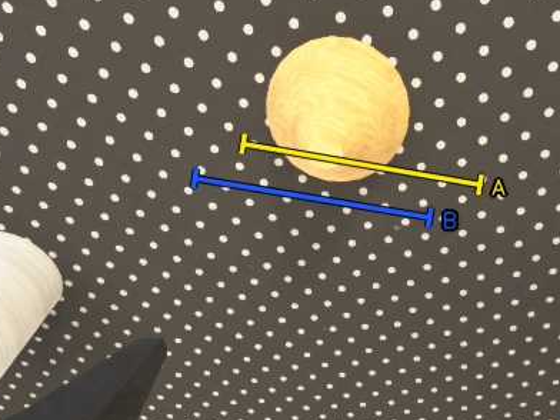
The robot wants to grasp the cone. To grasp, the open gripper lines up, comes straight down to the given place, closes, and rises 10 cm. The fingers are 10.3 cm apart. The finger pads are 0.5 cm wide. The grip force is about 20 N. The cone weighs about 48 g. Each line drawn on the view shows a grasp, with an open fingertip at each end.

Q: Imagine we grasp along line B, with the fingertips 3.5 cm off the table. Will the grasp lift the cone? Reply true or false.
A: false
